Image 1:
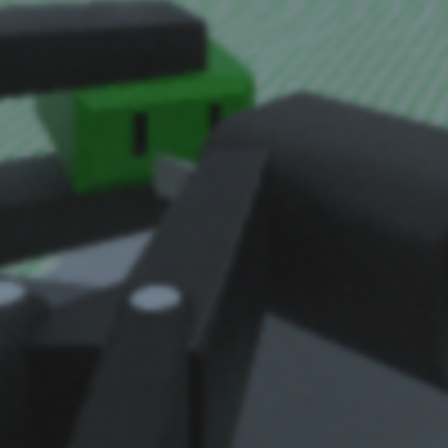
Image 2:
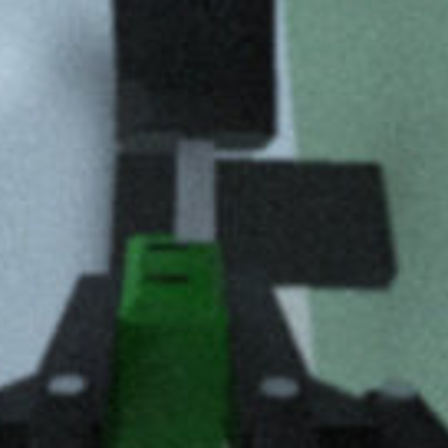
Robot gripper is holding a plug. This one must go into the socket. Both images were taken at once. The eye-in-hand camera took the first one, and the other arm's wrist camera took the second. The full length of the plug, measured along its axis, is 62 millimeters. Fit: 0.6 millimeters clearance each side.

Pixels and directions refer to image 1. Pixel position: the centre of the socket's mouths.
(178, 129)
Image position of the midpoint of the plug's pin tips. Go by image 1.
(187, 161)
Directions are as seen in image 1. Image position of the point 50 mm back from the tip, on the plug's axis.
(429, 246)
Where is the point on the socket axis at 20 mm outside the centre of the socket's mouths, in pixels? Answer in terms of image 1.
(211, 169)
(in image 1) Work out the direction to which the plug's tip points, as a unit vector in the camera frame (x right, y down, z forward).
[-0.76, -0.12, 0.64]
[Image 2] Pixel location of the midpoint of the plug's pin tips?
(194, 244)
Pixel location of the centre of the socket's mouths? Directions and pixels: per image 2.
(167, 262)
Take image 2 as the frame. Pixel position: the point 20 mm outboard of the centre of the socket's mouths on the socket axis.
(168, 154)
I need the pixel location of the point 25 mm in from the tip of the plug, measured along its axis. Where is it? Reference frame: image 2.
(194, 104)
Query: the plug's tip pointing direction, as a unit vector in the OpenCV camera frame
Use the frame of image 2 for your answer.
[-0.01, 0.99, -0.17]
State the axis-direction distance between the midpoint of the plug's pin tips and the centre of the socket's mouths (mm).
3 mm
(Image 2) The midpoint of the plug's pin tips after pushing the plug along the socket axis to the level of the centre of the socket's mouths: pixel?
(193, 260)
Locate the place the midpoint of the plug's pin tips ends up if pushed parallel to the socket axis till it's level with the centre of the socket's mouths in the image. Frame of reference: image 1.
(182, 155)
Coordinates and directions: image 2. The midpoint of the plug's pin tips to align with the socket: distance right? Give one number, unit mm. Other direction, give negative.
-5
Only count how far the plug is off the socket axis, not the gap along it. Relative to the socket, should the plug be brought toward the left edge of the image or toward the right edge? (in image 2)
It should be brought toward the left edge.
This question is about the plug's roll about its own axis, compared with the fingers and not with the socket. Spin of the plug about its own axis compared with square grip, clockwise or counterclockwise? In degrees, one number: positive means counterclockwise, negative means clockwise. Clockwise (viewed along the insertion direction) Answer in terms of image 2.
1
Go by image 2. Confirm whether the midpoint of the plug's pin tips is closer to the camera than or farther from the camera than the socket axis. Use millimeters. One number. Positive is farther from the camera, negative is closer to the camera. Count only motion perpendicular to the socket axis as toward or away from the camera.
1
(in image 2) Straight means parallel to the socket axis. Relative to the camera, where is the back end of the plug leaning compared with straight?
Away from the camera
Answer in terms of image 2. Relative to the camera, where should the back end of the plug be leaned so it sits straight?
Toward the camera
